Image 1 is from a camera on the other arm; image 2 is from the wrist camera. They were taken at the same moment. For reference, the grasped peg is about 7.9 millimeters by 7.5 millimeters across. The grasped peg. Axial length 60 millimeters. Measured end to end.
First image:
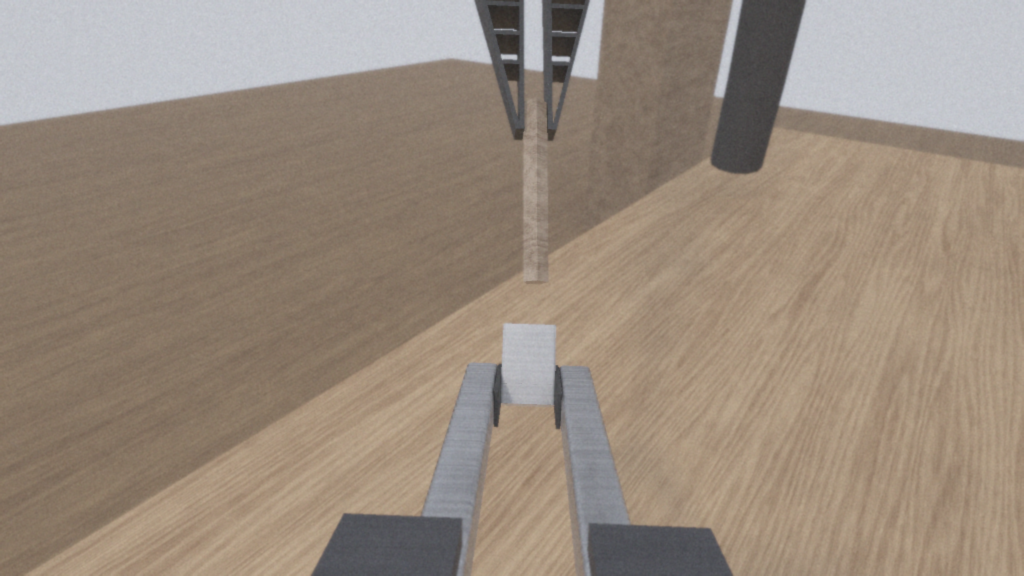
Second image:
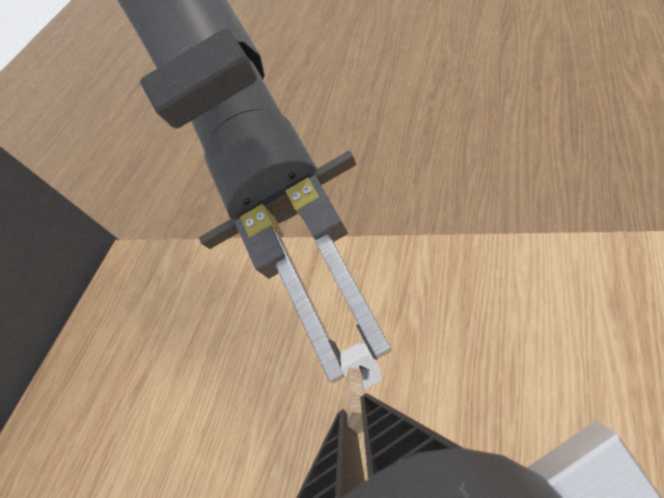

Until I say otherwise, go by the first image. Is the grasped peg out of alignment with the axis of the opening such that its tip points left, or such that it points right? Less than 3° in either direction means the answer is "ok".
ok

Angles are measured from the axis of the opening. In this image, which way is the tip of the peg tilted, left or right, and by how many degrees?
Right, 2 degrees

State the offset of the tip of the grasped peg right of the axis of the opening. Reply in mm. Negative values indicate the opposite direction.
1

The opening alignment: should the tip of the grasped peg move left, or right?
Left

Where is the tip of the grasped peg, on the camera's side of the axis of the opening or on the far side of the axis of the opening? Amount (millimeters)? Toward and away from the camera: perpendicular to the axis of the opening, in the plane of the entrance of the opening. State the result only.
7 mm to the camera's side

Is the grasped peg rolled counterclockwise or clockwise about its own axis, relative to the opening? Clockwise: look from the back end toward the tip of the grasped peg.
Counterclockwise

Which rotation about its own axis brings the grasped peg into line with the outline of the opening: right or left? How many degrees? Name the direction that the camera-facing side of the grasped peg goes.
26° left

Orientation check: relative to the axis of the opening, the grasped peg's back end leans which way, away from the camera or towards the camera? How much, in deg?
6° towards

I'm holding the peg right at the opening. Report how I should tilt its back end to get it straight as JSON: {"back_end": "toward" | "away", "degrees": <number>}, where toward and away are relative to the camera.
{"back_end": "away", "degrees": 6}
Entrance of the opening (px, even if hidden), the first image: (529, 329)
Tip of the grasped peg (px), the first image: (535, 282)
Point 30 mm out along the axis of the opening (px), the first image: (531, 241)
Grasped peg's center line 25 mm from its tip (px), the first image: (535, 205)
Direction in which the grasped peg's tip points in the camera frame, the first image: [0.00, 0.99, -0.15]
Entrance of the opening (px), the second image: (361, 373)
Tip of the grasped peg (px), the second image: (354, 373)
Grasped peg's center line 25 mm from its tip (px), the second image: (355, 390)
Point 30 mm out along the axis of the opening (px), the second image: (366, 399)
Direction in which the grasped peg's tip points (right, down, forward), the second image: [0.02, 0.01, 1.00]
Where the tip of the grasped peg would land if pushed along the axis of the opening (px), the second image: (352, 363)
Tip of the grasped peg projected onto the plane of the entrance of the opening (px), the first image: (534, 324)

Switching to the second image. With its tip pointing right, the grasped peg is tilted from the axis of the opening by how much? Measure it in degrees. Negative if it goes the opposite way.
1

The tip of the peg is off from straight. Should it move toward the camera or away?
toward
